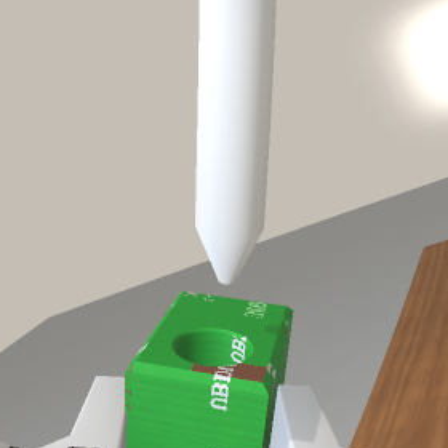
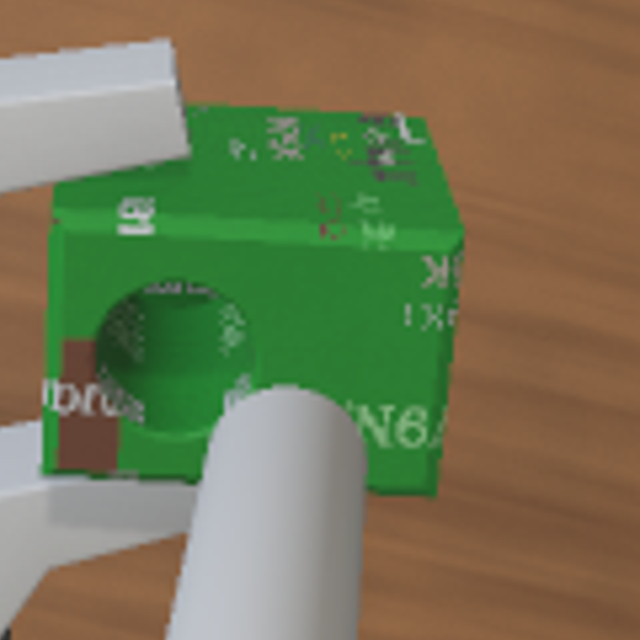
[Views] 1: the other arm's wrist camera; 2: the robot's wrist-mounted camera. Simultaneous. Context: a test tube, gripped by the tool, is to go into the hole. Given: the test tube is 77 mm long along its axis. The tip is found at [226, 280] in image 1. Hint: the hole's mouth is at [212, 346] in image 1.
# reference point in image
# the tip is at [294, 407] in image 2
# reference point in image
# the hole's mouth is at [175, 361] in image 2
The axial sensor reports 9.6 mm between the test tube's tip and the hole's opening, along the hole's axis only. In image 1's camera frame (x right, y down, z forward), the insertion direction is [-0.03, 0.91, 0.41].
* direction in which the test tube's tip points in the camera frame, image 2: [0.14, -0.40, 0.90]
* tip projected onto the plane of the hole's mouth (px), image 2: [290, 367]
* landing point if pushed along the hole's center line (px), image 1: [223, 323]
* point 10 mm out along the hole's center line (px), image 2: [173, 403]
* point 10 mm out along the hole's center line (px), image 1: [216, 298]
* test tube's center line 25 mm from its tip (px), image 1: [232, 160]
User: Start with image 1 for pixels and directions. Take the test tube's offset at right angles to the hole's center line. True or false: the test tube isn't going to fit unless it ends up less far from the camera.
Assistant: True
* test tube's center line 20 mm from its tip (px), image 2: [281, 501]
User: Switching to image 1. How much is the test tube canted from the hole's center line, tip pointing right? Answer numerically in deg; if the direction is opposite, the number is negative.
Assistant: +1
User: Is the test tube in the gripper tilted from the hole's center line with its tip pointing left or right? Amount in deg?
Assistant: 1 degree right
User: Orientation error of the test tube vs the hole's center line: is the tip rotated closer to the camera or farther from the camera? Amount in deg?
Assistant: 5 degrees farther
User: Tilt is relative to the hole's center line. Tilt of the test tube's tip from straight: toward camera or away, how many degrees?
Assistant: Away, 5°
